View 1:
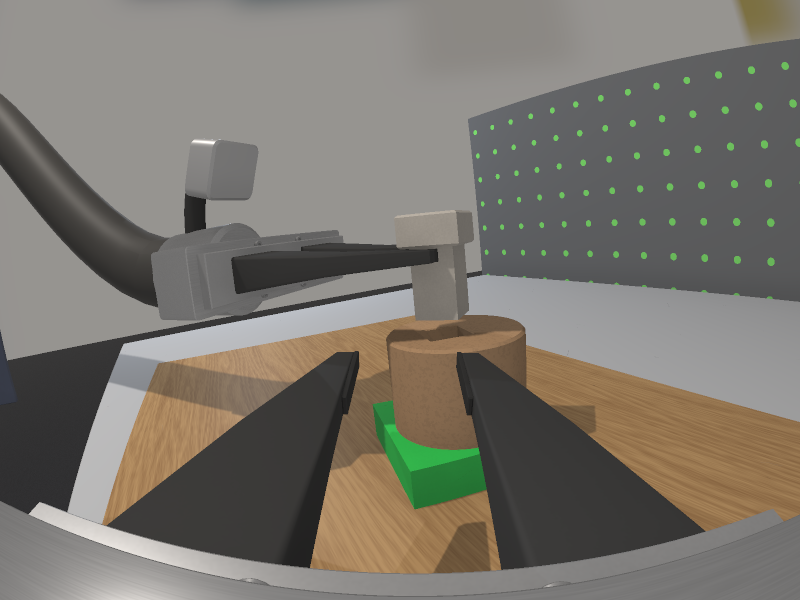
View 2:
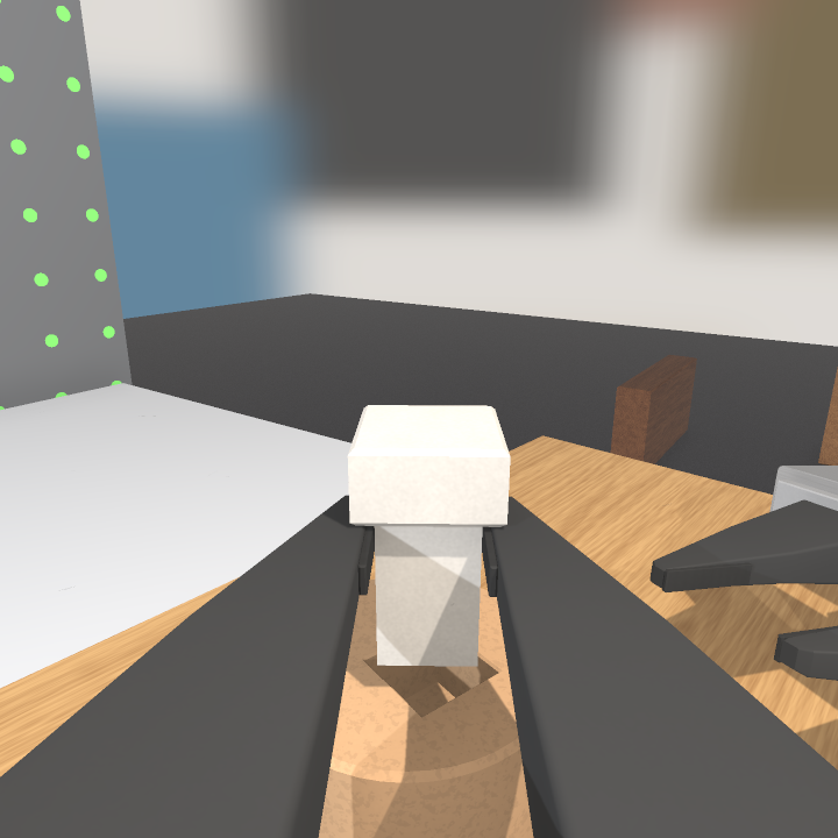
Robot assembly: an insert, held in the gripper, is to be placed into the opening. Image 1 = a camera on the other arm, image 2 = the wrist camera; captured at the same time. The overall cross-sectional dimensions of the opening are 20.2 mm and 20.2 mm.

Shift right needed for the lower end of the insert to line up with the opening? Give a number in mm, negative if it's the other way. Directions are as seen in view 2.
0.7

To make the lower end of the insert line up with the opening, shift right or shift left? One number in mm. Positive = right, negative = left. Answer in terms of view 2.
0.7
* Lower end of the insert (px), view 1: (443, 315)
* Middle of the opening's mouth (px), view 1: (445, 332)
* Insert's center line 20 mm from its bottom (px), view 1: (439, 270)
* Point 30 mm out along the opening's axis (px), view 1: (439, 265)
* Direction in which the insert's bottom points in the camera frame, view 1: [0.09, 0.98, 0.17]
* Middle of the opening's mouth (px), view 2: (430, 664)
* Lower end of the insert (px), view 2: (427, 634)
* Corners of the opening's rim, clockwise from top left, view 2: (364, 658), (437, 623), (499, 670), (422, 714)
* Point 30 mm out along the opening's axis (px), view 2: (432, 536)
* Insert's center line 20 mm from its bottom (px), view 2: (428, 547)
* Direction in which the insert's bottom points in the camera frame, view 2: [0.00, 0.95, 0.30]
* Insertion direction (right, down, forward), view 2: [0.00, 0.95, 0.30]
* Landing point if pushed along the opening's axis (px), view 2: (427, 665)
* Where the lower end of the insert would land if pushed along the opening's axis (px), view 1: (444, 331)
